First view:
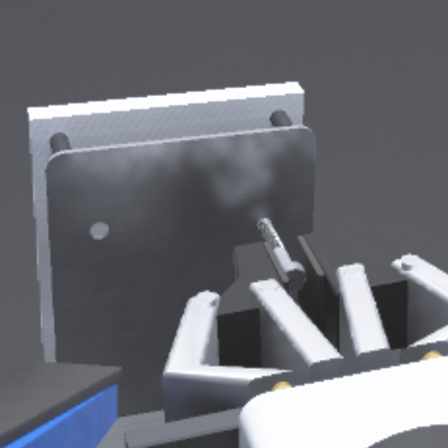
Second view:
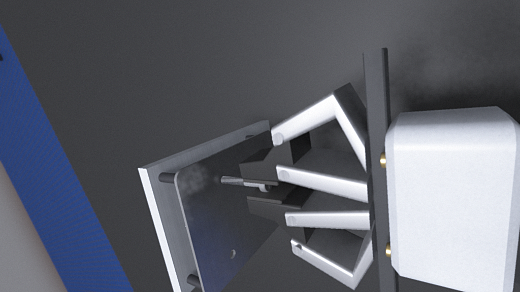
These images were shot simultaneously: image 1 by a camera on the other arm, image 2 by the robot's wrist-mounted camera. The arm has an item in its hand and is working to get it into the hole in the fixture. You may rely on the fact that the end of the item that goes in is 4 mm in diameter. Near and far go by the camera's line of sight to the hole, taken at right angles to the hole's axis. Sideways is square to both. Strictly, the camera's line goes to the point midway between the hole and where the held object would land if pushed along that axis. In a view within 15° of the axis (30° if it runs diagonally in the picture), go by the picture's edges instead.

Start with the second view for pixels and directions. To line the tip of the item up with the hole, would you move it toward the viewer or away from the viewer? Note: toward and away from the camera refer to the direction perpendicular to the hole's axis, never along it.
away
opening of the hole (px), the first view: (99, 230)
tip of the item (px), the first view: (264, 224)
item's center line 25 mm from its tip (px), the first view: (289, 273)
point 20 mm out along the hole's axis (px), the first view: (111, 271)
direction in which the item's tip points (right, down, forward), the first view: [-0.28, -0.39, 0.87]
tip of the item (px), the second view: (223, 179)
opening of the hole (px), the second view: (232, 254)
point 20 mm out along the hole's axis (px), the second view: (262, 263)
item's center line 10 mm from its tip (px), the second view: (238, 181)
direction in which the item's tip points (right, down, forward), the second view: [-0.83, 0.00, 0.56]
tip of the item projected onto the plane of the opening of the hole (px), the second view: (221, 179)
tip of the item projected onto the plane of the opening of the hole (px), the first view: (262, 221)
